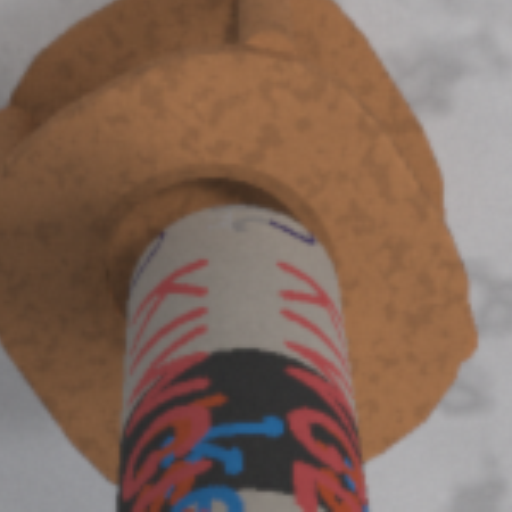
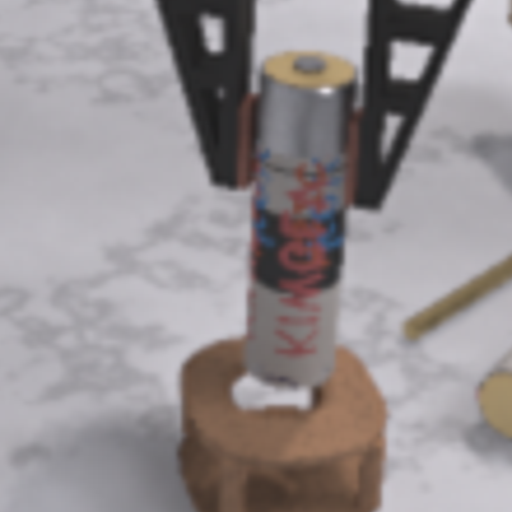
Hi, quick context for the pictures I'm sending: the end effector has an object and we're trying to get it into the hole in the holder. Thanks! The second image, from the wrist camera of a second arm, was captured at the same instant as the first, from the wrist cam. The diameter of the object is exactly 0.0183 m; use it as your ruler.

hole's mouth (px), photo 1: (210, 279)
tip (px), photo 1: (234, 298)
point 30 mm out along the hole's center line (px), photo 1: (211, 490)
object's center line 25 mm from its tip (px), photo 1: (240, 478)
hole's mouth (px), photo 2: (277, 386)
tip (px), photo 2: (289, 365)
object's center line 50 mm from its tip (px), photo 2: (304, 142)
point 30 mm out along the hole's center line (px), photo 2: (284, 259)
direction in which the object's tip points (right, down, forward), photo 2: [-0.10, 0.87, 0.48]
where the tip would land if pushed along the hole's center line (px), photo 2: (288, 385)
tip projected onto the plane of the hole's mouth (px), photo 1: (233, 268)

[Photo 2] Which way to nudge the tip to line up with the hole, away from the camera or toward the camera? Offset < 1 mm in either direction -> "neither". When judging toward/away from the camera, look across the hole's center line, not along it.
neither

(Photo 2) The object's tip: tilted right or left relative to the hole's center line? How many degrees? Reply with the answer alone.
0°

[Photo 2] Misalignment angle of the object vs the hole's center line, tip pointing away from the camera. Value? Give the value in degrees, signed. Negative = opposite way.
0

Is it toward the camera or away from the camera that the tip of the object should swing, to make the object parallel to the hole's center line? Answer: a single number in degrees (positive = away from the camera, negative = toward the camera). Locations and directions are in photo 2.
0

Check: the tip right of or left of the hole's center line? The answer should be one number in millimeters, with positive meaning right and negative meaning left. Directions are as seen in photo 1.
2.0

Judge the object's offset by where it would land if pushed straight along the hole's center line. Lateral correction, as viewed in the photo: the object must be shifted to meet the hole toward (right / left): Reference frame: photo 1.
Left
